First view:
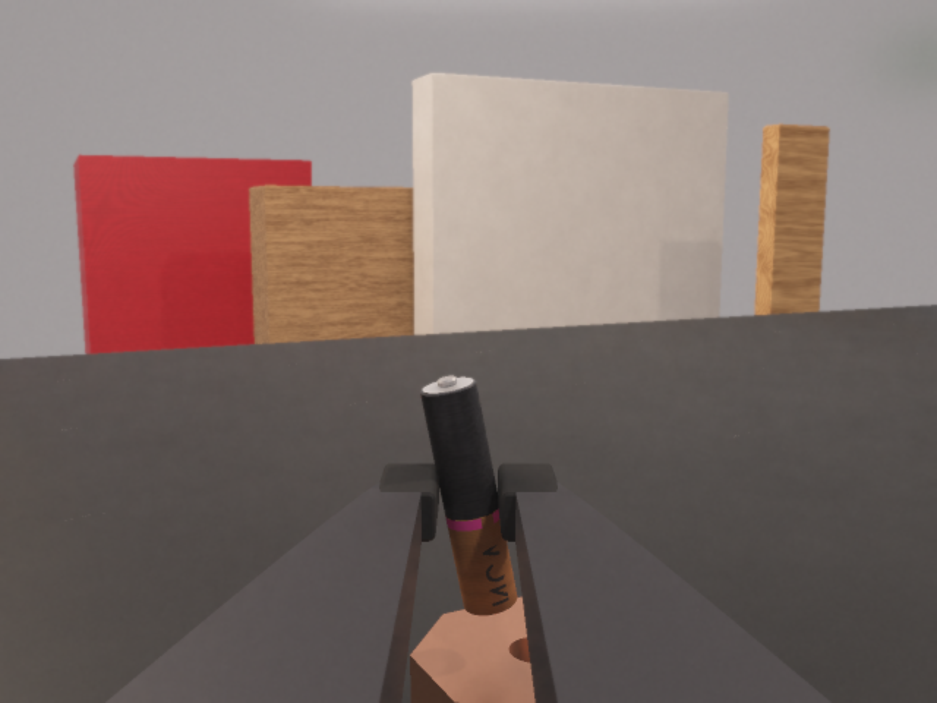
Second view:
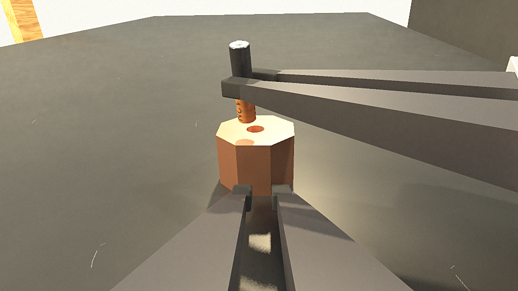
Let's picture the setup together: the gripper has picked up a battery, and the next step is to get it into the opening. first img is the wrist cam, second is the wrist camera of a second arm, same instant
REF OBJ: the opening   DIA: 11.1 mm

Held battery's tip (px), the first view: (490, 603)
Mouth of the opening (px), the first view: (537, 649)
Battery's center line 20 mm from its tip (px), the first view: (471, 506)
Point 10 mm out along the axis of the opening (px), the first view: (537, 601)
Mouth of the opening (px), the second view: (255, 129)
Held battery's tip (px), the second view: (247, 119)
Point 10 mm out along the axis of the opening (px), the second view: (254, 113)
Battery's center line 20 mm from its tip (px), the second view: (243, 87)
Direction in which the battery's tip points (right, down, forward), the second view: [0.06, 0.79, 0.60]
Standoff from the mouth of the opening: 9.7 mm
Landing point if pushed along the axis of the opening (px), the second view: (247, 134)
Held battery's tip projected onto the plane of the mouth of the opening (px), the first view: (490, 650)

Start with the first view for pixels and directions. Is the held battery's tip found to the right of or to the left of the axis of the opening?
Left

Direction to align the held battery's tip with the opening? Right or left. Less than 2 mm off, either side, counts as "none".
Right

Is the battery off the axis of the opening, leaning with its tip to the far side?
Yes

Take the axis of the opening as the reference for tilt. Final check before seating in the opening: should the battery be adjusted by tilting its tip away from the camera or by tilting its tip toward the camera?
It should be adjusted by tilting its tip 4° toward the camera.

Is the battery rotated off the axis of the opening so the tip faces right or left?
Right

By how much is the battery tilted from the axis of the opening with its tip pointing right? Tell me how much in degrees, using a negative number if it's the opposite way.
+10

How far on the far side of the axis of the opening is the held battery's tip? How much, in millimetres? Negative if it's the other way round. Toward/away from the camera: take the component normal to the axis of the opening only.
-0.8
